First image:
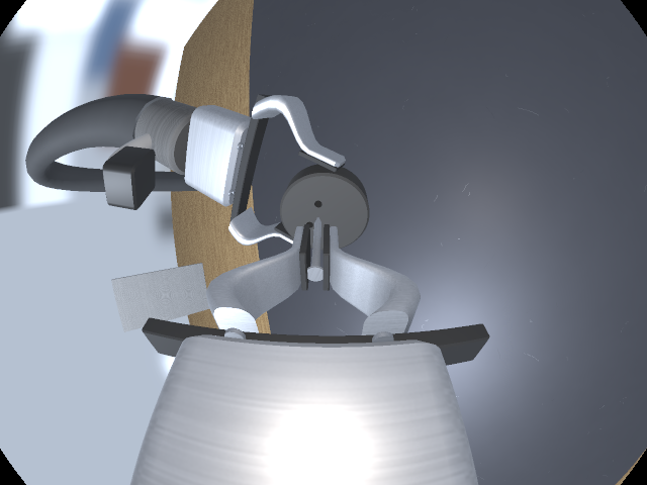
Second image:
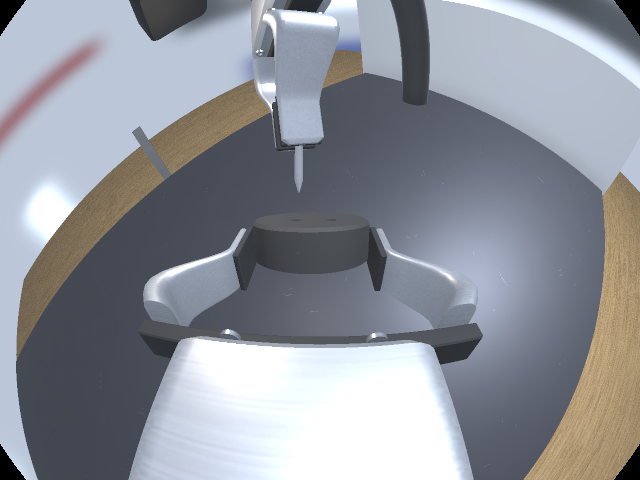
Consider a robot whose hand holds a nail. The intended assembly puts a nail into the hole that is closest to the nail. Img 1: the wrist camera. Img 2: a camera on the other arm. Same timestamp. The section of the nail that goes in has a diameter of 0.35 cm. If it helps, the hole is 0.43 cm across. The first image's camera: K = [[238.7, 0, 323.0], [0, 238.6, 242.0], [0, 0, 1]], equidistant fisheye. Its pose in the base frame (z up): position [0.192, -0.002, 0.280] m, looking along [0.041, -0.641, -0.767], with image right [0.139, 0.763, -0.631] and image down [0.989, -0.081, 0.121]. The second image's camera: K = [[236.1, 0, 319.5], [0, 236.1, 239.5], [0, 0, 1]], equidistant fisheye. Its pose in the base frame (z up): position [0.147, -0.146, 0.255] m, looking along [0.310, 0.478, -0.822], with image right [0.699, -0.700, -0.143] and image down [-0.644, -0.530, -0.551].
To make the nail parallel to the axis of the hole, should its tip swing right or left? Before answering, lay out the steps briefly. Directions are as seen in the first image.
Tip at (318, 217)
30 mm back along its center line: (316, 256)
If it were straight, that would be at (312, 255)
The difference has a component of 4.0 px right
At about 2.41 px/mm, that's 4.0 / 2.41 = 1.7 mm
Its tail end leans asin(1.7 / 30) = 3° that way, so its tip points left
So: right
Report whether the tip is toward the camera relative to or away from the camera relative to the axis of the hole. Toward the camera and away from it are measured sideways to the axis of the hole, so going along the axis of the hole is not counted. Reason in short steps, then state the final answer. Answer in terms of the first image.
The first image: tip at (318, 217), hole at (318, 204)
The second image: tip at (298, 192), hole at (296, 220)
Let g be the gap along the axis, d the offset away from the first image's camera, and s the offset to the right in the first image
s ≈ 1.2 mm
In the first image it looks 6.8 mm out along the axis: 0.48 g + 0.88 d - 0.01 s = 6.8
In the second image it looks 11.6 mm out along the axis: 0.99 g + 0.01 d + 0.14 s = 11.6
Solving: g = 11.5 mm, d = 1.5 mm
So: away
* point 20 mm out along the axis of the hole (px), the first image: (314, 223)
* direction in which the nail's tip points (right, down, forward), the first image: [0.01, -0.62, 0.78]
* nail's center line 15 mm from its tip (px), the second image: (298, 158)
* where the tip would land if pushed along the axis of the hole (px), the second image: (299, 219)
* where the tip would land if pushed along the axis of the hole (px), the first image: (320, 206)
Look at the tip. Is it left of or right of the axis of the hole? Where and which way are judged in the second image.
right
